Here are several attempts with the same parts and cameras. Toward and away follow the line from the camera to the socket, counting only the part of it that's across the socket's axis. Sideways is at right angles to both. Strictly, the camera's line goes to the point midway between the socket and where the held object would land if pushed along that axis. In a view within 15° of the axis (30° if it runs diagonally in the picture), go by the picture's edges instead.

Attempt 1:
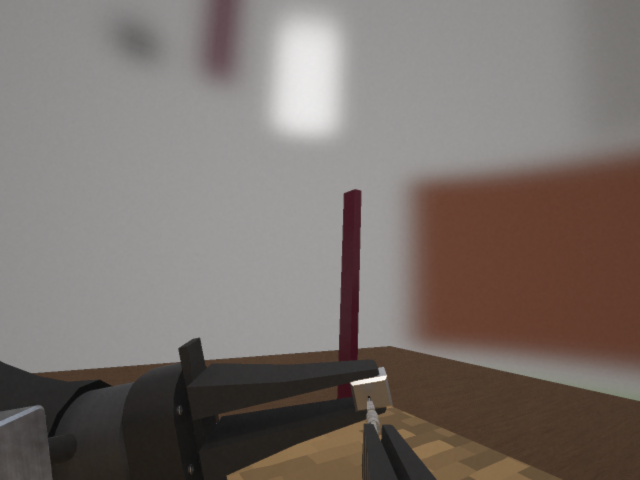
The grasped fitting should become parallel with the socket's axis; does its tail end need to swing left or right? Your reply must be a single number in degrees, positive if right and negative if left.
0.0
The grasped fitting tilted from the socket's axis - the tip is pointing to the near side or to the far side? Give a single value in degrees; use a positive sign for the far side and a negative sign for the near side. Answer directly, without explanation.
0.0

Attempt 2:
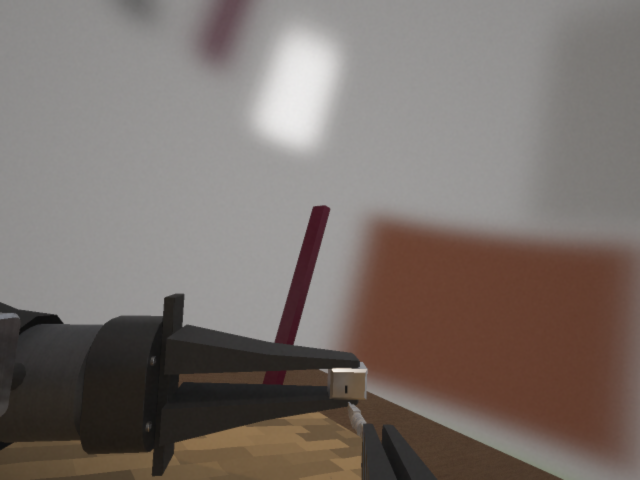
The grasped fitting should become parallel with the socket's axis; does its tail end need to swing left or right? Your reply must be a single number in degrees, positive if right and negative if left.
-4.6

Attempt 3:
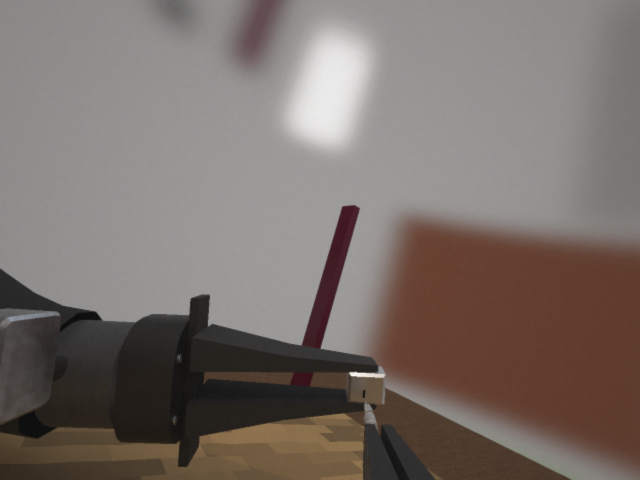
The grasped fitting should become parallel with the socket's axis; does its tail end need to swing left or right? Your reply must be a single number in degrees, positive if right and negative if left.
1.2
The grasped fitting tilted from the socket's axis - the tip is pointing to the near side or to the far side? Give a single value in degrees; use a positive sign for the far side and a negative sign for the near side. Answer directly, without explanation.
0.6

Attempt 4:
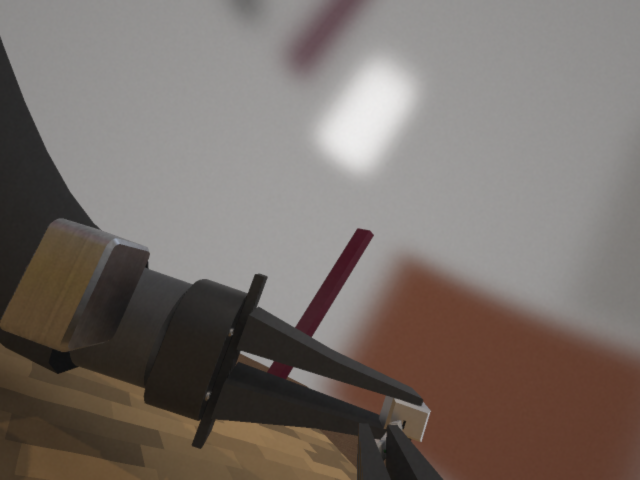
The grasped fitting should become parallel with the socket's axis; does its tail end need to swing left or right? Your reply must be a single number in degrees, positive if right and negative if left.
16.2
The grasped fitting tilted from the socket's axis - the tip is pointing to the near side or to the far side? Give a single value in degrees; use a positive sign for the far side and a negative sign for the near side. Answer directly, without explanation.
21.0
